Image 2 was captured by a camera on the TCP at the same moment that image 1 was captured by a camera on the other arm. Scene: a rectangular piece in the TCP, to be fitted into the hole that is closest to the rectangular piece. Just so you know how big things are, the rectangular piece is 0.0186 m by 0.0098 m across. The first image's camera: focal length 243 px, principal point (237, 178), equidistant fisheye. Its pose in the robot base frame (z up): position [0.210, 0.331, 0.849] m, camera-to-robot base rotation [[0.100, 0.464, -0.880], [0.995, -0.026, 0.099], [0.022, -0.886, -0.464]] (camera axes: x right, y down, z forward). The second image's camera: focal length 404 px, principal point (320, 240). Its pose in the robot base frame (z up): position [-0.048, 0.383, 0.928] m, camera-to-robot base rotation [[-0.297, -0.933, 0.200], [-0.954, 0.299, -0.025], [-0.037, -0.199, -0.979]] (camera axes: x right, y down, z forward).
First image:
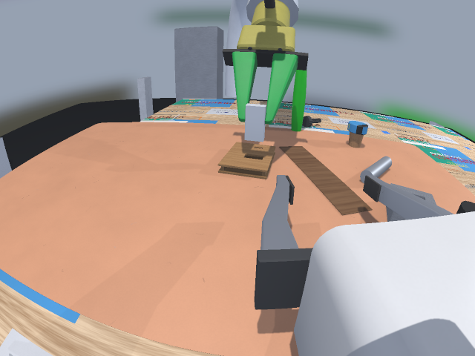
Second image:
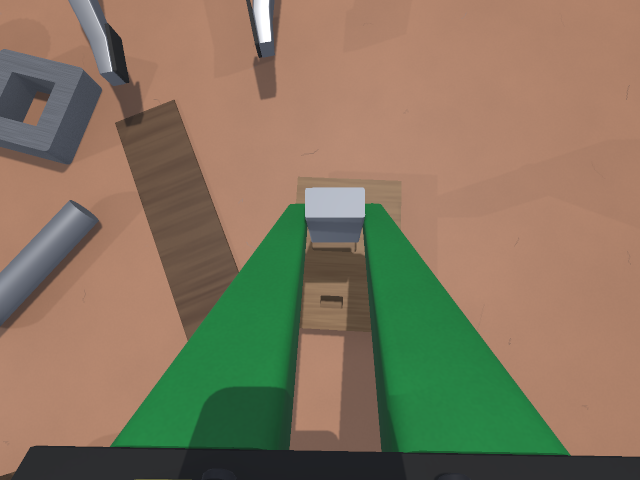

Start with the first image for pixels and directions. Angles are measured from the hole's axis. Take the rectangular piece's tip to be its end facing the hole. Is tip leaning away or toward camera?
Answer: away

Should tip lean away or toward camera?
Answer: toward

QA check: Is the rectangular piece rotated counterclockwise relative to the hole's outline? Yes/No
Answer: Yes

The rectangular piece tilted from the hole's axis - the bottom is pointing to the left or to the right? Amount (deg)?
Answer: 0.1° right
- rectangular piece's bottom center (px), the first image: (254, 139)
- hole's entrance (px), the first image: (253, 156)
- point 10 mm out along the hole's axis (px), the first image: (254, 147)
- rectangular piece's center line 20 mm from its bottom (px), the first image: (255, 119)
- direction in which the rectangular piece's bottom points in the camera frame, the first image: [-0.02, 0.87, 0.49]
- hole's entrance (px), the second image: (334, 239)
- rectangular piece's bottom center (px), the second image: (335, 230)
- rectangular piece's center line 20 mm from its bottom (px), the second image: (335, 215)
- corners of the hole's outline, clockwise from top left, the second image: (313, 227), (357, 229), (356, 252), (312, 250)
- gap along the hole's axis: 18.5 mm
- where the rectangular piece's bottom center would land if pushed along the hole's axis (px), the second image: (335, 239)
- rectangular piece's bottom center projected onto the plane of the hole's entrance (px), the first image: (253, 156)

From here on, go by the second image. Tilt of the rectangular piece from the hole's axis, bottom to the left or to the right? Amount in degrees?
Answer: 0.1° right

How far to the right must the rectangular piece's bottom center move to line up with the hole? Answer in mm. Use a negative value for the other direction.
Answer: -0.2
